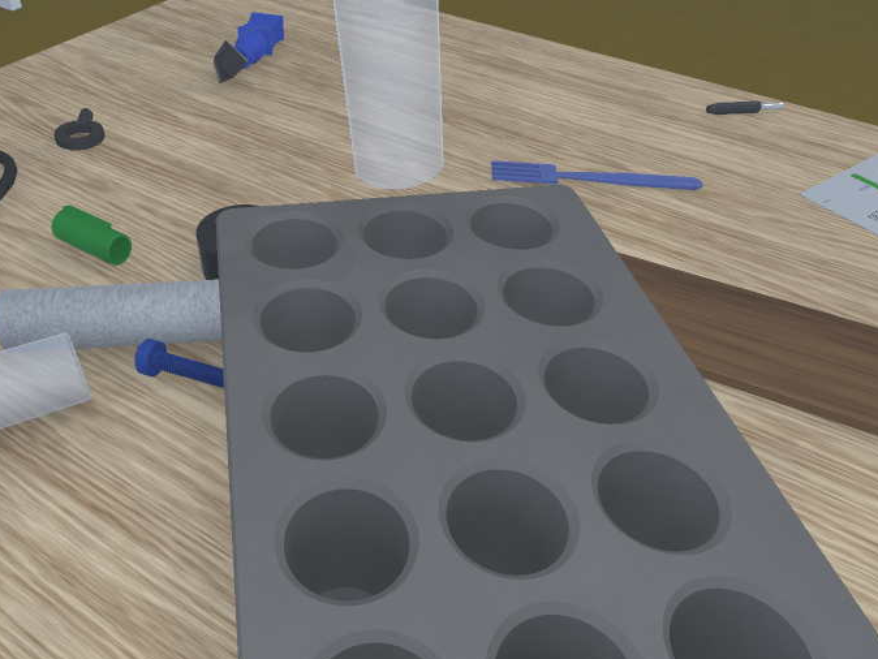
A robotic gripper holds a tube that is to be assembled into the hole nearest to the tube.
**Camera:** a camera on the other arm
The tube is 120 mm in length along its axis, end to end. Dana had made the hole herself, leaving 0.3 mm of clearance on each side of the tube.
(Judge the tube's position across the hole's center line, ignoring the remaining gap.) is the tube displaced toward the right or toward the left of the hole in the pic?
toward the left
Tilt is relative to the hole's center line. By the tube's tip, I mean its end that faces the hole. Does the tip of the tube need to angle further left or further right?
Further left
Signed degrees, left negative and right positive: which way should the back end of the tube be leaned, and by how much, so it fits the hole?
+8.1°
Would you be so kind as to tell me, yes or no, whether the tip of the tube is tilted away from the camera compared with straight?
No
